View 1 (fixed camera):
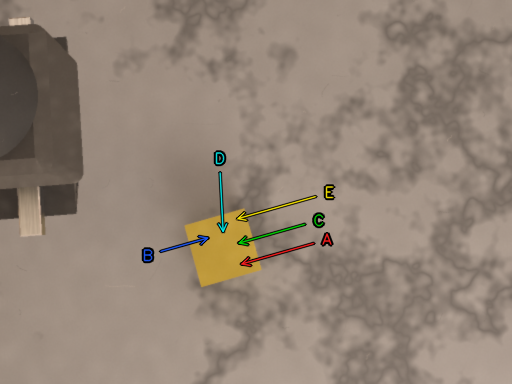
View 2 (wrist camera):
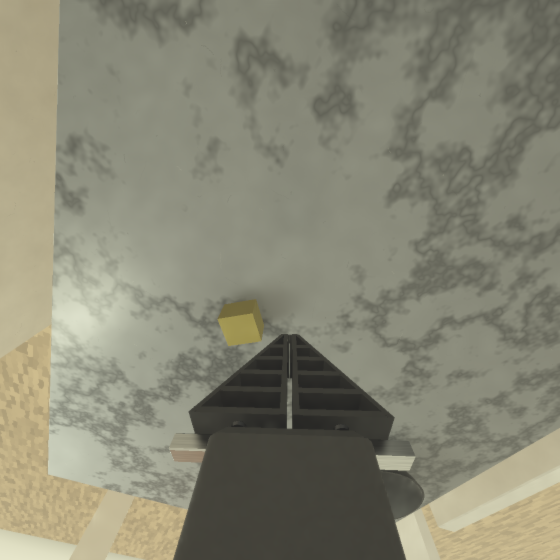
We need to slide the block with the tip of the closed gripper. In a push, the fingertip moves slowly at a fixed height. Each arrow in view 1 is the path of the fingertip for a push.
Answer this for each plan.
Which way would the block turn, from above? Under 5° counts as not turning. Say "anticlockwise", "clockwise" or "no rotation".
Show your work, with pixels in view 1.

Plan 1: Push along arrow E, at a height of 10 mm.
Center of mass: (223, 247)
Path: (315, 196) to (237, 218)
Looking along the push, its line passes 15 mm right of the center of mass.
Pushing on the right turns it counterclockwise.
Answer: anticlockwise
